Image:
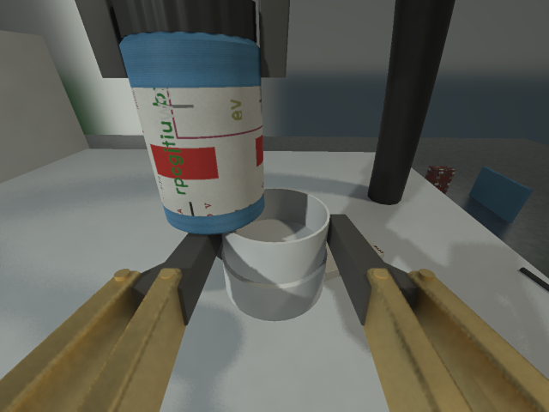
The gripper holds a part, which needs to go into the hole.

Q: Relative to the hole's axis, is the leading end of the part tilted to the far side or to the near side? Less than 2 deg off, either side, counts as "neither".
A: neither
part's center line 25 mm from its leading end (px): (211, 165)
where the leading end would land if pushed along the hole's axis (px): (217, 210)

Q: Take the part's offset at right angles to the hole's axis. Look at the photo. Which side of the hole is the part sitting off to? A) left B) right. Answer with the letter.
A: A

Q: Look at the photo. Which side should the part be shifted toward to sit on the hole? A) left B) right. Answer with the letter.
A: B
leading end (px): (217, 209)
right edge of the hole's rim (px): (324, 206)

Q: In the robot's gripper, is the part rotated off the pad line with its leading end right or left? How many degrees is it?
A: 0 deg
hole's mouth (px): (274, 210)
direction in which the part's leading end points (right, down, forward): [0.00, 0.88, 0.48]
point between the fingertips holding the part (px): (200, 77)
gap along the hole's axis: 0.9 mm
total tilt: 0 deg
